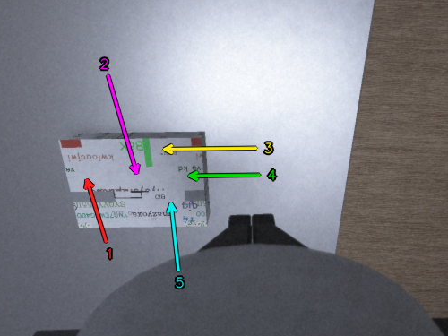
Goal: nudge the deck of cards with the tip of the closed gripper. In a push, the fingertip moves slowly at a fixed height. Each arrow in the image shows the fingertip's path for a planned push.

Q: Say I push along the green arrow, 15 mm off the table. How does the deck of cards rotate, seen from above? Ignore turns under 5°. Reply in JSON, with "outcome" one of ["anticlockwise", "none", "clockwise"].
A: {"outcome": "none"}
